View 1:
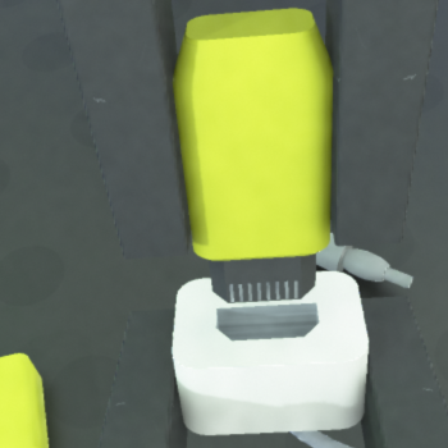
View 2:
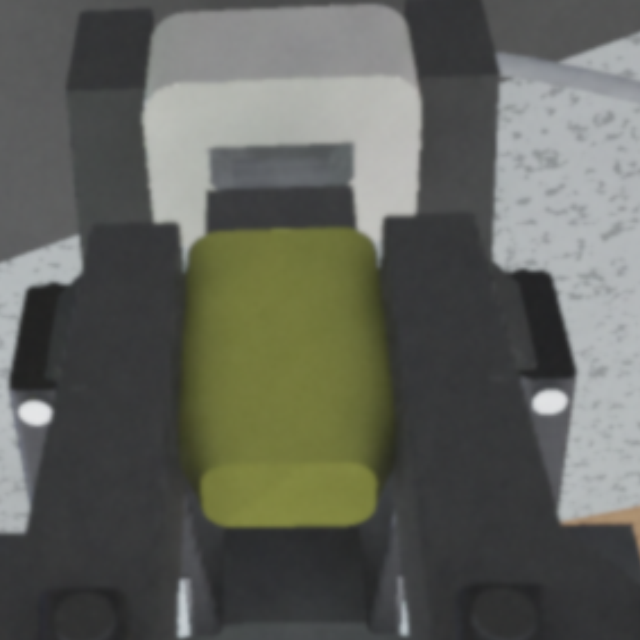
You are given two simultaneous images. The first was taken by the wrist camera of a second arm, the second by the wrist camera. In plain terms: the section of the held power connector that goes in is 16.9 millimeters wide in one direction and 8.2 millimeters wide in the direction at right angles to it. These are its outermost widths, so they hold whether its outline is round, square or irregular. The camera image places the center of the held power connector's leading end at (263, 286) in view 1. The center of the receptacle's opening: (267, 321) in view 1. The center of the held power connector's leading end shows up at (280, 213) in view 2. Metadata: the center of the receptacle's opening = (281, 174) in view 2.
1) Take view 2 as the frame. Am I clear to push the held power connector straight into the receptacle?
Yes. It's lined up and straight, so push it straight in.
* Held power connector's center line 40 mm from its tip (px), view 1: (250, 40)
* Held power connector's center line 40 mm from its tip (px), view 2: (287, 478)
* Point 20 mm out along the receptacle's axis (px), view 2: (284, 284)
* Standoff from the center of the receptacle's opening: 8 mm
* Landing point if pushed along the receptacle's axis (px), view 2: (279, 174)
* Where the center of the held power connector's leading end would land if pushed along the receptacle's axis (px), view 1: (265, 322)
